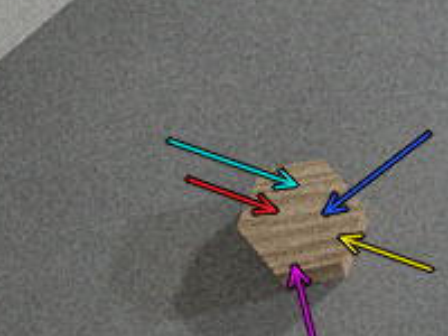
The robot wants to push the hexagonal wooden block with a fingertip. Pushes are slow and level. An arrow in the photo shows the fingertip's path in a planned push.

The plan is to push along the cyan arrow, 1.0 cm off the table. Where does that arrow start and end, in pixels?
From (169, 140) to (295, 184)

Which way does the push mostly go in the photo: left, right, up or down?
right

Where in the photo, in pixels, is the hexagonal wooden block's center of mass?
(304, 224)

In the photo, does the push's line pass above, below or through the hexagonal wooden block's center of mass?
Above it

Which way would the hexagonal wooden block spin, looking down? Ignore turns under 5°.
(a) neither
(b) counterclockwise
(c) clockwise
c
